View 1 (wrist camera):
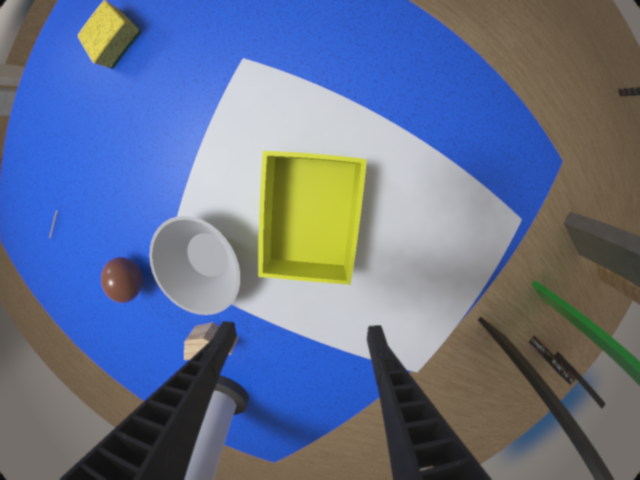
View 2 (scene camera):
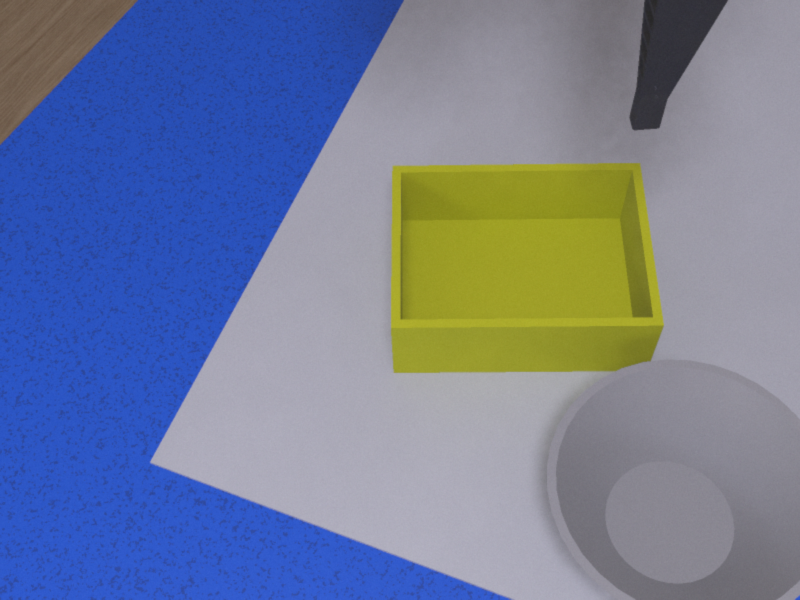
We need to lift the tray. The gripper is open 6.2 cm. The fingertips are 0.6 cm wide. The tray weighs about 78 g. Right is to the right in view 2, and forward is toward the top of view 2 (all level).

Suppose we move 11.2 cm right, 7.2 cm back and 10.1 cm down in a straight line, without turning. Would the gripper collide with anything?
No.
